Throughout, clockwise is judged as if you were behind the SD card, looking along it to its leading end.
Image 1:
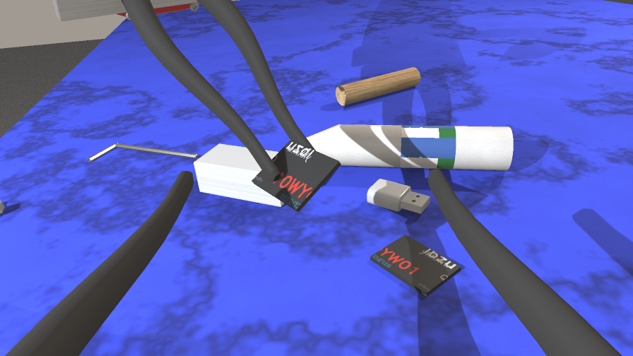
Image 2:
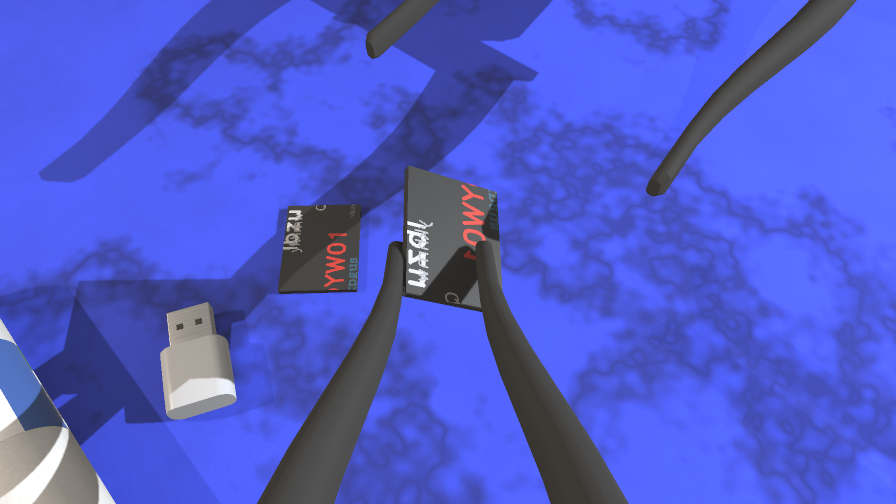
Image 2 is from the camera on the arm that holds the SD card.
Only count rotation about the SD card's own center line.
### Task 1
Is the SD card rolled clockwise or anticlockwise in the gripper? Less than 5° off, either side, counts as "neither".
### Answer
Clockwise
